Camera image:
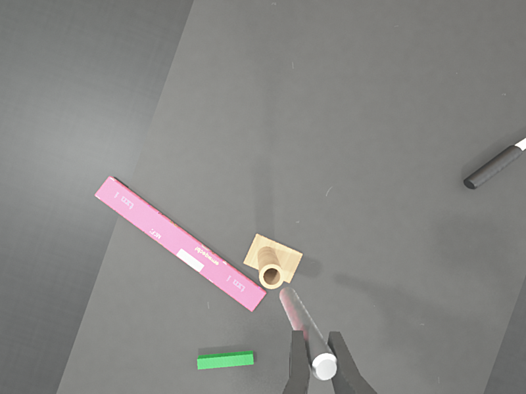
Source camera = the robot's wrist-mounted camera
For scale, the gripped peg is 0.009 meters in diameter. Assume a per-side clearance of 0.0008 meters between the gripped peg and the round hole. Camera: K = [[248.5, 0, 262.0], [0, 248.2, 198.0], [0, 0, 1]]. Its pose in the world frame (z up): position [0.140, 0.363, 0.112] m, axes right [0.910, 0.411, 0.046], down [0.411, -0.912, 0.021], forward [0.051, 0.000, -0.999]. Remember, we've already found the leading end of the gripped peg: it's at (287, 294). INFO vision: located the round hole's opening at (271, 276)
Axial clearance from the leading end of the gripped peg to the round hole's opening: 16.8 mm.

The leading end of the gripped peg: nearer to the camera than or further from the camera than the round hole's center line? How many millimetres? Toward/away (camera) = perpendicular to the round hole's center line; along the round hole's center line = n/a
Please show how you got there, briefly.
Leading end at (287, 294), round hole at (271, 276)
Gap along the axis ≈ 16.8 mm
Pushed straight in, it lands at (283, 283)
Its miss has a component of 9.7 px further from the camera
Scale that way ≈ 1.62 px/mm
Offset = 9.7 / 1.62 = 6.0 mm
=> Further, 6.0 mm
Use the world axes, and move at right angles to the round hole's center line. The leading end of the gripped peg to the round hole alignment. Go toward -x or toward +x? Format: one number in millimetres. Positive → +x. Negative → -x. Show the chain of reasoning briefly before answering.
Move to the right ≈ -5.4 mm, along [0.75, 0.66, 0.00]
Move further from the camera ≈ -6.0 mm, along [0.66, -0.75, 0.00]
x: -5.4 × 0.75 + -6.0 × 0.66 = -8.0 mm
=> -8.0
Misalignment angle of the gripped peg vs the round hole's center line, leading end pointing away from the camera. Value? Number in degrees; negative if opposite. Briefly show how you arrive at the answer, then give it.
Leading end at (287, 294)
50 mm back along its center line: (320, 358)
If it were straight, that would be at (308, 353)
The difference has a component of 8.5 px further from the camera
At about 2.86 px/mm, that's 8.5 / 2.86 = 3.0 mm
Its tail end leans asin(3.0 / 50) = 3° that way, so its leading end points nearer to the camera
=> -3
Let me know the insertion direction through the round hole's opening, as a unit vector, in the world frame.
[0.00, 0.00, -1.00]
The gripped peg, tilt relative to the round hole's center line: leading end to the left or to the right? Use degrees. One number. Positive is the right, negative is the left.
-4
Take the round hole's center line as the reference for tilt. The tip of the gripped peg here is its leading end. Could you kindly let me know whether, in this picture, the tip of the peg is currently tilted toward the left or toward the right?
The tip is tilted toward the left.
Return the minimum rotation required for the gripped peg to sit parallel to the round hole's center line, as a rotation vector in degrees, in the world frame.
[0, -5, 0]
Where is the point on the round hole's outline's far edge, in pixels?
(274, 284)
